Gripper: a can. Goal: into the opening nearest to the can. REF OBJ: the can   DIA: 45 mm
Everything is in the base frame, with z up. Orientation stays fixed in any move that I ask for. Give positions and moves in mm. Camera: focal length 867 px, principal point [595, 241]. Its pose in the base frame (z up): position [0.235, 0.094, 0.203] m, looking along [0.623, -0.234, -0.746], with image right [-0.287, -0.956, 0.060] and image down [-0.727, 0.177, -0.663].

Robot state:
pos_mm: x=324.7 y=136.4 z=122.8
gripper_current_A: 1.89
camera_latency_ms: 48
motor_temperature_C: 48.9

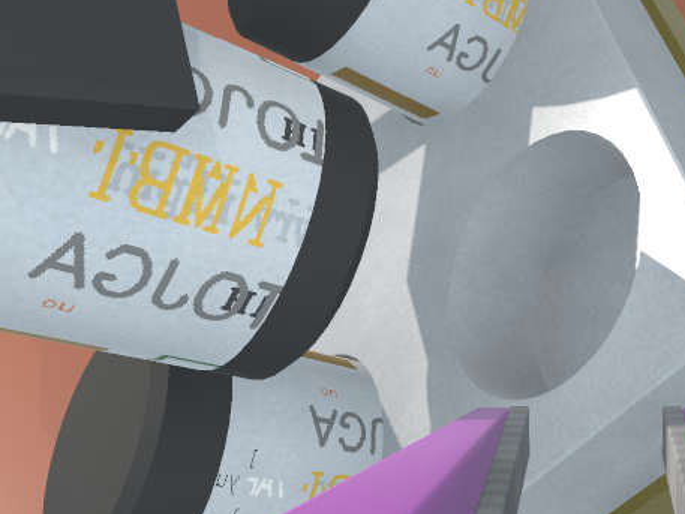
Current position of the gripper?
x=324.7 y=136.4 z=122.8
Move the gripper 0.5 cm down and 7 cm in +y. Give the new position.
x=324.7 y=206.4 z=117.8
